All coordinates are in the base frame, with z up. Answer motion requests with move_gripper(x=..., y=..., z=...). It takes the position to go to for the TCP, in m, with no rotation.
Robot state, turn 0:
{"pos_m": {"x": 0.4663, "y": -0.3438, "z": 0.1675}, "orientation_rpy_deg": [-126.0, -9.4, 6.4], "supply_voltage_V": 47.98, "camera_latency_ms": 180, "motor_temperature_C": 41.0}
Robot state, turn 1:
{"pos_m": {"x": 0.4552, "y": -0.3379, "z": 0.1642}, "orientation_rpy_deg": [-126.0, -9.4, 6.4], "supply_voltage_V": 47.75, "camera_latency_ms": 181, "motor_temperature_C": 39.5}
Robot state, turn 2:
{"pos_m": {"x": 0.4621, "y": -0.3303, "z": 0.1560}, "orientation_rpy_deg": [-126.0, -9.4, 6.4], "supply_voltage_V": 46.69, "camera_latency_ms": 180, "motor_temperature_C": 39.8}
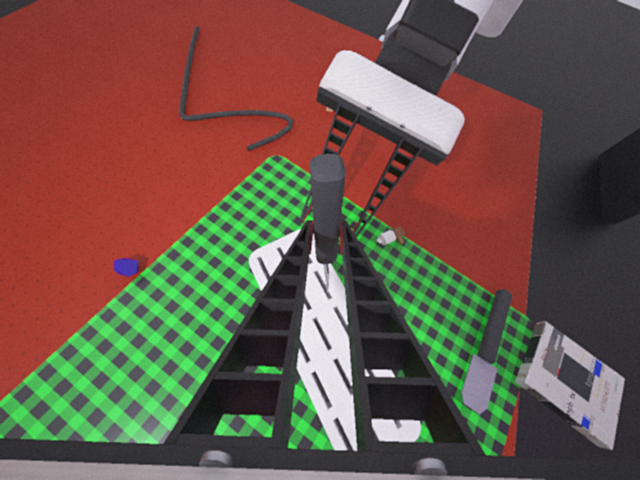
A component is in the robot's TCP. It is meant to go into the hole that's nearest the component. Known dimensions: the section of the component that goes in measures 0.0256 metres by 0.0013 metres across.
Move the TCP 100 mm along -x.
move_gripper(x=0.3621, y=-0.3303, z=0.1560)
